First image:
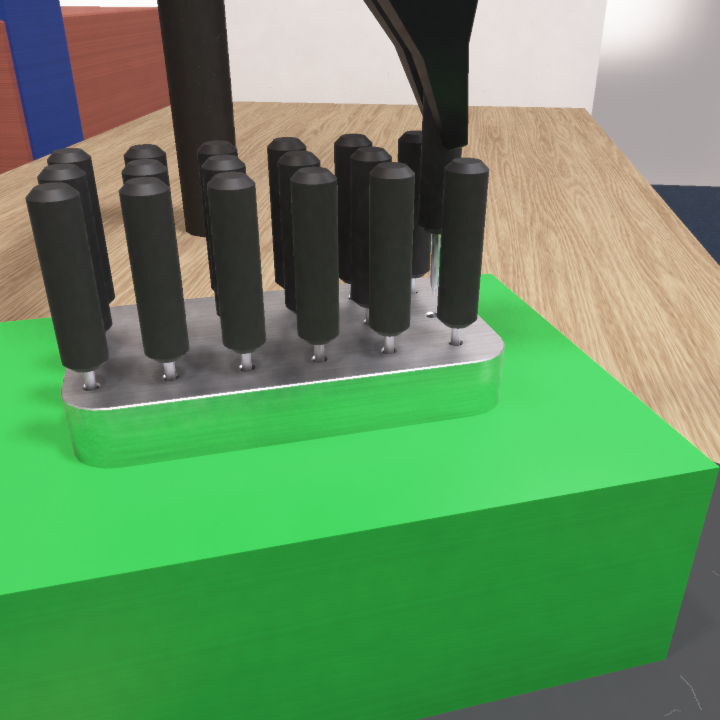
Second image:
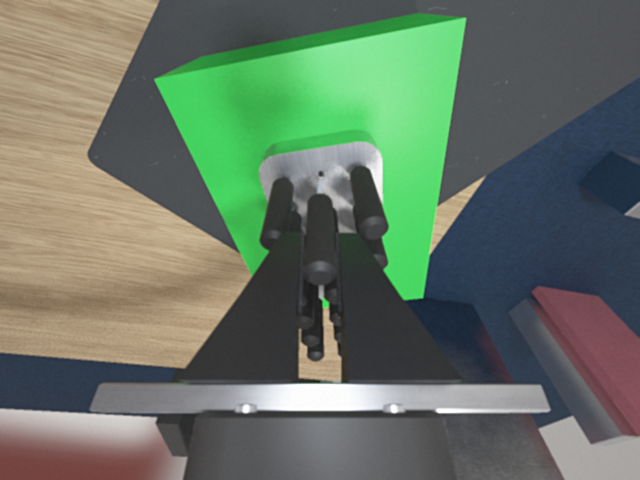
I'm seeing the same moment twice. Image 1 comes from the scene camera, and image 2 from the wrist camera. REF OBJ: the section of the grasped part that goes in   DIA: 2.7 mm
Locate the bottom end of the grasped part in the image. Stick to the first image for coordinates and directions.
(433, 294)
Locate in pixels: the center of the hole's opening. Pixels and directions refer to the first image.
(431, 315)
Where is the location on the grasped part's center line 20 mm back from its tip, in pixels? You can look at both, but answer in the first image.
(437, 229)
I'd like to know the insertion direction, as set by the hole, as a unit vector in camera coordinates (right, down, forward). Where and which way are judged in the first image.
[0.00, 0.89, 0.46]
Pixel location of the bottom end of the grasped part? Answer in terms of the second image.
(320, 180)
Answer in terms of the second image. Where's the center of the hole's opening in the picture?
(321, 174)
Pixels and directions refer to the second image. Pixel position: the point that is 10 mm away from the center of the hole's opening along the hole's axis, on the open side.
(321, 184)
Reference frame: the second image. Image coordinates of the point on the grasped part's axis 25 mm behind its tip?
(320, 208)
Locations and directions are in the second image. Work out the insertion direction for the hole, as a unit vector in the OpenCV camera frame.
[-0.01, -0.66, 0.75]
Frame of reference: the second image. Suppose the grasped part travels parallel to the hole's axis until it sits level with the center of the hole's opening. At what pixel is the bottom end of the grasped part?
(319, 173)
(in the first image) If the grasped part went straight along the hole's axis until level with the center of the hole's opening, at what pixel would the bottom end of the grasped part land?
(432, 314)
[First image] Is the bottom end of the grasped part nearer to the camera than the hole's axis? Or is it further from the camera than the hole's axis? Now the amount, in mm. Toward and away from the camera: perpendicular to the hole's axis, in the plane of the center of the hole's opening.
1 mm further
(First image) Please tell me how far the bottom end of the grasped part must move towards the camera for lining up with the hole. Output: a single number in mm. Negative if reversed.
1
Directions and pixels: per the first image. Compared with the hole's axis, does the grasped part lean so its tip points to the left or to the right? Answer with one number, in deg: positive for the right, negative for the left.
-0.2
